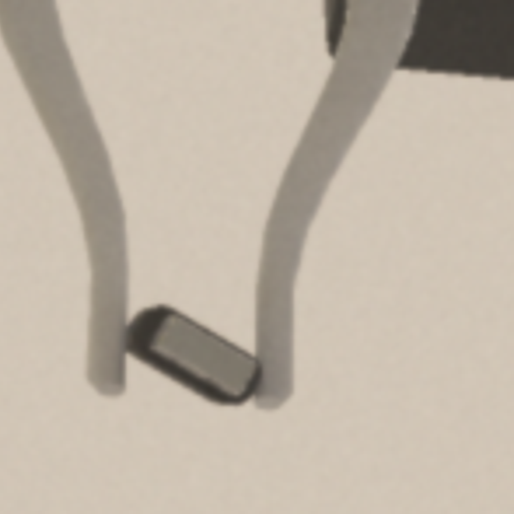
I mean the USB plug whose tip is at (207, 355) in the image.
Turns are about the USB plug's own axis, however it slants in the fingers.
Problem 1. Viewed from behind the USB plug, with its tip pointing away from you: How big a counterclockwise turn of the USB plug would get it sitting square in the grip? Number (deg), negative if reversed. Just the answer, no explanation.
-25
